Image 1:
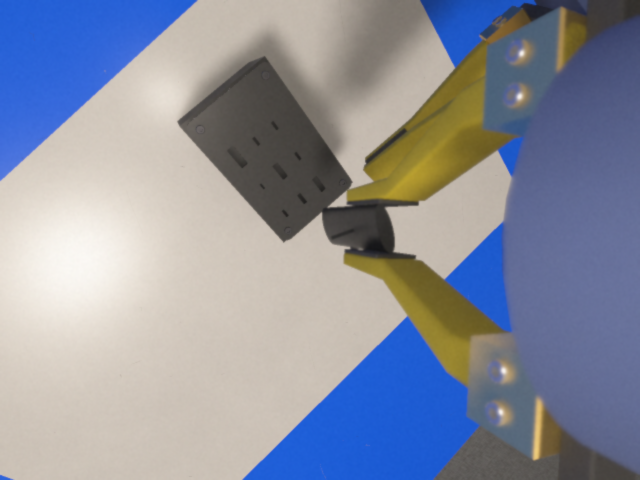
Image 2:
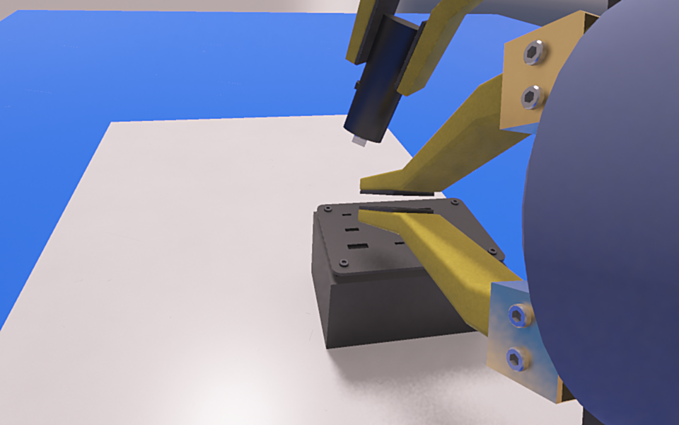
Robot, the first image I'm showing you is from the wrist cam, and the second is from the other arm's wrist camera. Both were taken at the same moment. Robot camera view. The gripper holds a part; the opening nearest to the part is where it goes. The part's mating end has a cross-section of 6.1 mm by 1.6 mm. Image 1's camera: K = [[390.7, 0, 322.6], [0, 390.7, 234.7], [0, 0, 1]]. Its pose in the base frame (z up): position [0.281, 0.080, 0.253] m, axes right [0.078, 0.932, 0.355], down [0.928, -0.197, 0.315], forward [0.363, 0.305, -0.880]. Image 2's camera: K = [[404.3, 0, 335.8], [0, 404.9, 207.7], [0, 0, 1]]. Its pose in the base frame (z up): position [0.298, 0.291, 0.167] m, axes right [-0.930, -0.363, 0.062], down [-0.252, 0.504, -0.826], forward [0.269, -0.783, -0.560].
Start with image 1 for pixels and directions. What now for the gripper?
Swing the part's tail end 2 deg left and 16 deg down in the image, pivoting on its tip. Twist it 26 deg counterclockwise, as seen from its tail end. Shift the part 2.8 mm right and 2.3 mm up in the image. Then push it straight in.
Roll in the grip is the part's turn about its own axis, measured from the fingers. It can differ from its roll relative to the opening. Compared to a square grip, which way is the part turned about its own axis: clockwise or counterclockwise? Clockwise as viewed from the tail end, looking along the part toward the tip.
Counterclockwise
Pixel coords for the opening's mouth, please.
[302, 198]
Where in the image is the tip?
[325, 226]
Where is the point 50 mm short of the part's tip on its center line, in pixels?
[381, 228]
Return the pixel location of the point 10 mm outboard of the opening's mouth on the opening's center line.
[307, 202]
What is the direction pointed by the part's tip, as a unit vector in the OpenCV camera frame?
[-0.38, -0.04, 0.92]
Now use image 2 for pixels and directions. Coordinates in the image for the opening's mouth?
[352, 229]
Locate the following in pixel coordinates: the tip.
[358, 143]
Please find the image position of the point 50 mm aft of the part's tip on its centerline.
[404, 29]
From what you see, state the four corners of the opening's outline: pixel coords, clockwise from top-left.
[344, 228], [358, 227], [359, 230], [345, 231]
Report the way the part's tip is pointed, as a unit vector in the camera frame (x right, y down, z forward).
[-0.29, 0.69, 0.66]
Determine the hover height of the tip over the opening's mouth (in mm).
43.8 mm
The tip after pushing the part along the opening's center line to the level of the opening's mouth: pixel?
[350, 225]
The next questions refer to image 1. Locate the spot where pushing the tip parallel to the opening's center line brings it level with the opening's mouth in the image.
[297, 203]
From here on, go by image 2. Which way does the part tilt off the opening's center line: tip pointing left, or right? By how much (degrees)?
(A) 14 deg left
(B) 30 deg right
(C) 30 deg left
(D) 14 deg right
A
